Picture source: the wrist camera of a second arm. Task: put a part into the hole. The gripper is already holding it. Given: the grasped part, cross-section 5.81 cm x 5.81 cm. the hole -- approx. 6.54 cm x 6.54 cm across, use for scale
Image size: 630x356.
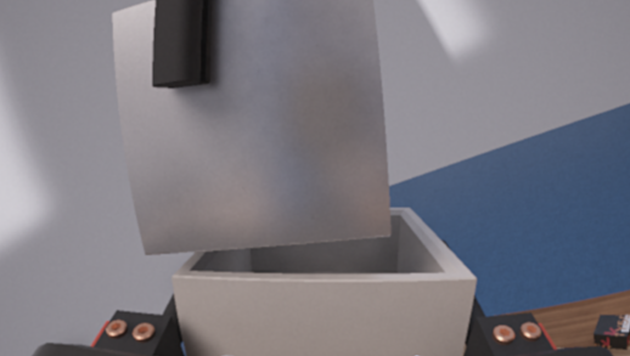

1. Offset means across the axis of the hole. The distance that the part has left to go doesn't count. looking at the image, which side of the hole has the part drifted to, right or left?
left

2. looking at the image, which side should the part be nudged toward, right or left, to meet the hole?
right

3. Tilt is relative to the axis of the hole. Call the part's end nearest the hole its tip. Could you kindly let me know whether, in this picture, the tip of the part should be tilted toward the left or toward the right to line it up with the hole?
The tip should be tilted toward the left.

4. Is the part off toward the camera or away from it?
toward
